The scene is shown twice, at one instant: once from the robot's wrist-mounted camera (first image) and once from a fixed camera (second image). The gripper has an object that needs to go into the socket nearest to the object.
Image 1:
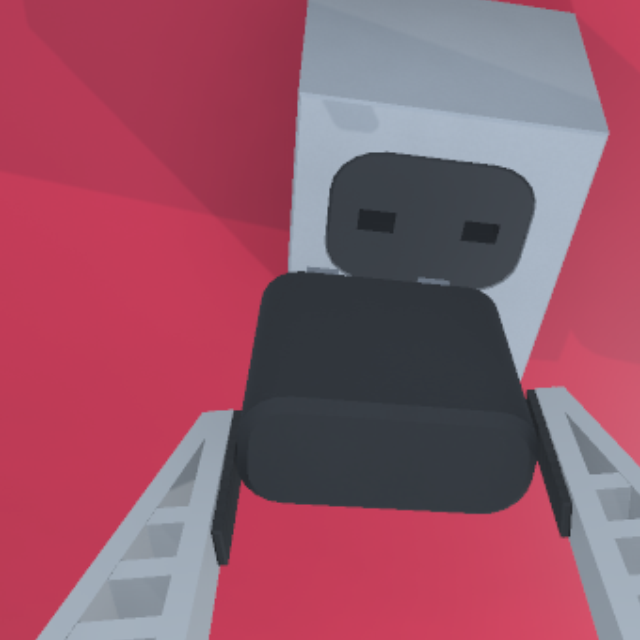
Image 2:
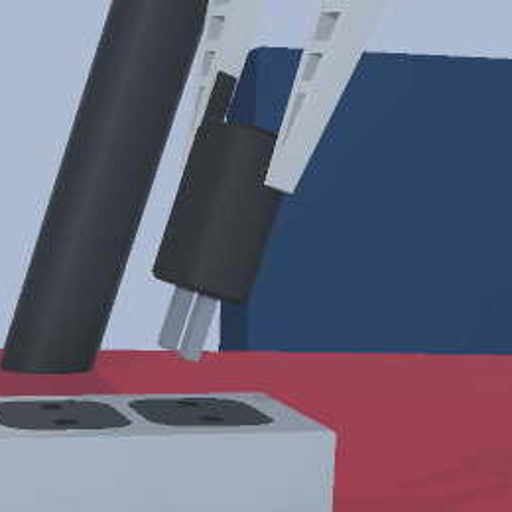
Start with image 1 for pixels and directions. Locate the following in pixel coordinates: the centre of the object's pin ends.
[377, 281]

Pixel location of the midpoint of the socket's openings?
[428, 227]

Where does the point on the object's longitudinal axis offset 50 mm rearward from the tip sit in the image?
[387, 420]

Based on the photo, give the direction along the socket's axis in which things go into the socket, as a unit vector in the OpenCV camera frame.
[-0.05, -0.76, 0.65]

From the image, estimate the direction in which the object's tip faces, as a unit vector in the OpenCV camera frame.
[-0.10, -0.53, 0.84]

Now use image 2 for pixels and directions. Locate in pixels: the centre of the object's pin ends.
[176, 353]

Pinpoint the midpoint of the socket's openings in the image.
[199, 411]

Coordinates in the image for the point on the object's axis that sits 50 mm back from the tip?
[234, 174]

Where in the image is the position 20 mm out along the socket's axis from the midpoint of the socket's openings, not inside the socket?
[201, 336]

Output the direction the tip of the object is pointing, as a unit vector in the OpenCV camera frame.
[-0.31, 0.94, 0.13]

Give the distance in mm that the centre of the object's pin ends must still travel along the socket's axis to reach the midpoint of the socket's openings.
13.9 mm

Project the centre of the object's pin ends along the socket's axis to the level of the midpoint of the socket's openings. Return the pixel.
[175, 404]

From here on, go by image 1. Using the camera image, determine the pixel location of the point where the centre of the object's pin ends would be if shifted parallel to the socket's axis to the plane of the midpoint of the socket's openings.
[377, 236]

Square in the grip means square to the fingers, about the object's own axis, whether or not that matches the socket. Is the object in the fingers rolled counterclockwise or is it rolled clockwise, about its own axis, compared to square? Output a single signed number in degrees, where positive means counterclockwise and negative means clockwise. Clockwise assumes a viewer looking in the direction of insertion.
-10

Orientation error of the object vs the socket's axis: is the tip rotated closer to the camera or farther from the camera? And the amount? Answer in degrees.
farther, 17 degrees

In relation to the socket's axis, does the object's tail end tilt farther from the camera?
no

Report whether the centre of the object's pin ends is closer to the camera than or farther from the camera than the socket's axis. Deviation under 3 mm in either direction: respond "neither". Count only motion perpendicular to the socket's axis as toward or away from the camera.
neither

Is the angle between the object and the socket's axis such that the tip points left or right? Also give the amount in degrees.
left, 2 degrees

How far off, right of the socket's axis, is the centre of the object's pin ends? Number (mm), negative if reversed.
-10.8

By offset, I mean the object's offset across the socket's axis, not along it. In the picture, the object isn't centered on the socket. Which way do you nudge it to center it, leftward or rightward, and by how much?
Rightward, 10.8 mm
